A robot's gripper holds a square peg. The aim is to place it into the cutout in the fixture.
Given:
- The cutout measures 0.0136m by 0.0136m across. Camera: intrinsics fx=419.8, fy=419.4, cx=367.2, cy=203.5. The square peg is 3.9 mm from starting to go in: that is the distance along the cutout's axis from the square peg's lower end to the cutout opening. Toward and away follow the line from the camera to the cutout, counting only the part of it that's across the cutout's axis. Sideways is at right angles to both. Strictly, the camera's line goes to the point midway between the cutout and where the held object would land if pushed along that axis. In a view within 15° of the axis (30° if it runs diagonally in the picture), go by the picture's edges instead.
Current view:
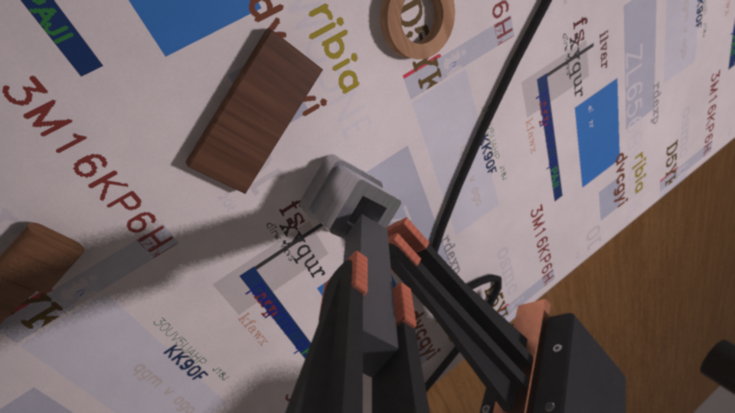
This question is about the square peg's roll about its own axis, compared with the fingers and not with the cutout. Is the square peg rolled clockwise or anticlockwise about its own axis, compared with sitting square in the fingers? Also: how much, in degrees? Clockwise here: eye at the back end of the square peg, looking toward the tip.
Anticlockwise, 7°

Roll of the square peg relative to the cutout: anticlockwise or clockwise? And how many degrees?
Anticlockwise, 2°

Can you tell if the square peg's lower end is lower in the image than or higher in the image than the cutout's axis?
Lower

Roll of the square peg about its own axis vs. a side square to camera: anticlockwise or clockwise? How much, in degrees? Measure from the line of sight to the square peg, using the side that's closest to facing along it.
Clockwise, 33°

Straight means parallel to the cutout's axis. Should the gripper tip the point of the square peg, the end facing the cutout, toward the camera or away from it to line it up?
Toward the camera

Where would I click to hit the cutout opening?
[366, 216]

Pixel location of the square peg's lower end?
[366, 232]

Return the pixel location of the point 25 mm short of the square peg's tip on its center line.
[366, 266]

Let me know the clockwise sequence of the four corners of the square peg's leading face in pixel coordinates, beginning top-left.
[361, 214], [387, 228], [370, 250], [345, 236]

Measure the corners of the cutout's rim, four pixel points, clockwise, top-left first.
[362, 195], [386, 207], [370, 235], [345, 224]

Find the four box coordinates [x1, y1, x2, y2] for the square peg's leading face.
[345, 214, 387, 250]

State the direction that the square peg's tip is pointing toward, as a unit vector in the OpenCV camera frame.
[0.00, -0.40, 0.92]

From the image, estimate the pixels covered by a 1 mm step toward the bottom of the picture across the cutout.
2.5

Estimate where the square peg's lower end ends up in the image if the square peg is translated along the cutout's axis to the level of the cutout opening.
[361, 228]
